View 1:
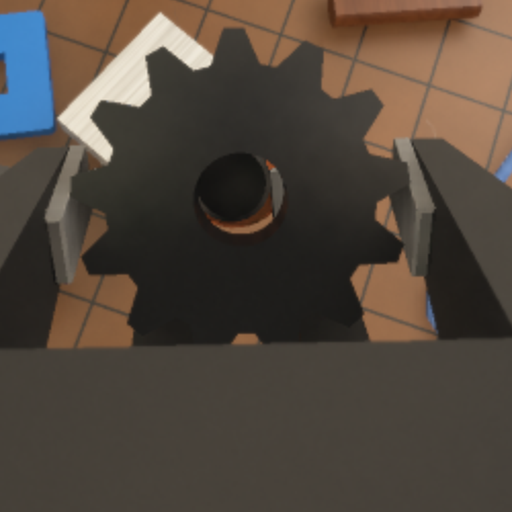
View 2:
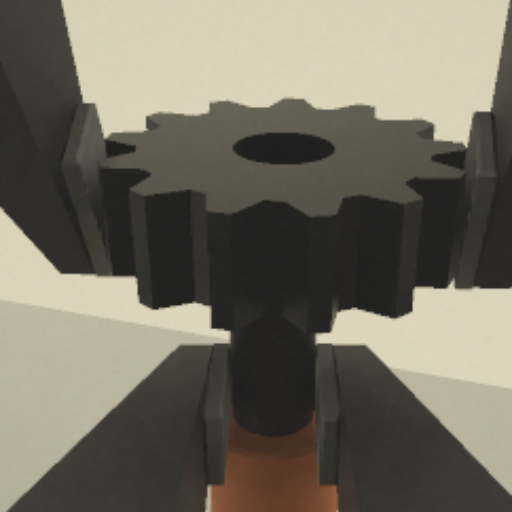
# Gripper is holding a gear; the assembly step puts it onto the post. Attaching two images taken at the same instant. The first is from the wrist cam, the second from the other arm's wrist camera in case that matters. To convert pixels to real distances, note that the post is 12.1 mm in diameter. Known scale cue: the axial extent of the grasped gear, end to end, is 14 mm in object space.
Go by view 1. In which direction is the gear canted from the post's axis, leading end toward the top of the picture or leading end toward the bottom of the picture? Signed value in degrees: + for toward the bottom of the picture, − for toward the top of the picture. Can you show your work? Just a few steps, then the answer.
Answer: Leading end at [240, 191]
10 mm back along its center line: [240, 197]
If it were straight, that would be at [240, 198]
The difference has a component of 0.7 px toward the top of the picture
At about 7.36 px/mm, that's 0.7 / 7.36 = 0.1 mm
Its tail end leans asin(0.1 / 10) = 1° that way, so its leading end points toward the bottom of the picture
Final answer: 1
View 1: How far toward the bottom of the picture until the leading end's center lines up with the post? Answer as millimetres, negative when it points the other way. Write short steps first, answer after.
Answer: Leading end at [240, 191], post at [231, 182]
Gap along the axis ≈ 3.6 mm
Pushed straight on, it lands at [241, 189]
Its miss has a component of 6.8 px toward the bottom of the picture
Scale that way ≈ 6.63 px/mm
Offset = 6.8 / 6.63 = 1.0 mm
Final answer: -1.0
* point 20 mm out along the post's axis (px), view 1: [227, 195]
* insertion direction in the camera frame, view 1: [0.00, -0.10, 0.99]
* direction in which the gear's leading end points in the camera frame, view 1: [-0.01, -0.09, 1.00]
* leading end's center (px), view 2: [282, 251]
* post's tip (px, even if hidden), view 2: [272, 272]
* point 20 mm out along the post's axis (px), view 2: [271, 122]
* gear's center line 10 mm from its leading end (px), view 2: [283, 177]
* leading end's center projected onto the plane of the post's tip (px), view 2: [283, 276]
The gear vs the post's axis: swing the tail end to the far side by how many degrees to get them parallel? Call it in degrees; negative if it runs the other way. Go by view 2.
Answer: 0
